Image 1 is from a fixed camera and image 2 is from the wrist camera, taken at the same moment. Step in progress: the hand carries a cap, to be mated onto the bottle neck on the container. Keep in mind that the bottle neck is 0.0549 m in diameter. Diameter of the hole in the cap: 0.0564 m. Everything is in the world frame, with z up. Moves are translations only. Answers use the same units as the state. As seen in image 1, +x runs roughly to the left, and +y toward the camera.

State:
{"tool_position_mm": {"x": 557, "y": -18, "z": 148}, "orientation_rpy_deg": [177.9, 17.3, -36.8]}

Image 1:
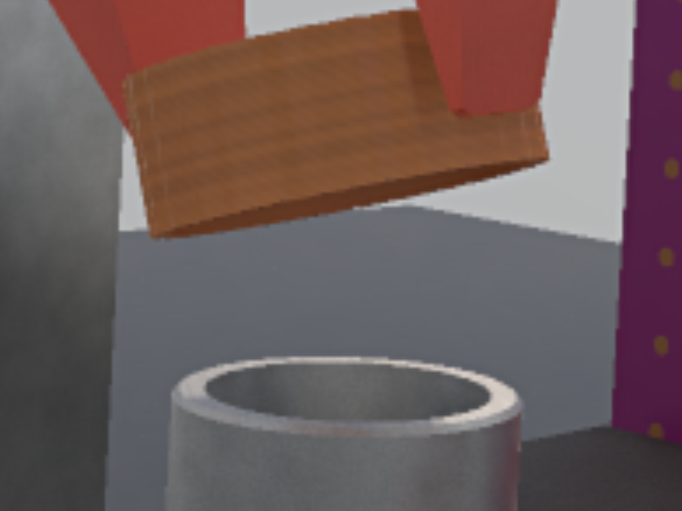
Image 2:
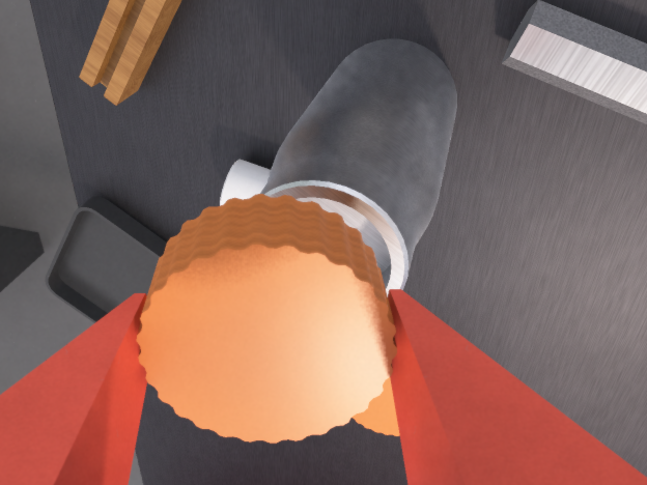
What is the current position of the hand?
{"x": 557, "y": -18, "z": 148}

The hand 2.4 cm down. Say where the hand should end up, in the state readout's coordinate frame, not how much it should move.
{"x": 557, "y": -18, "z": 124}
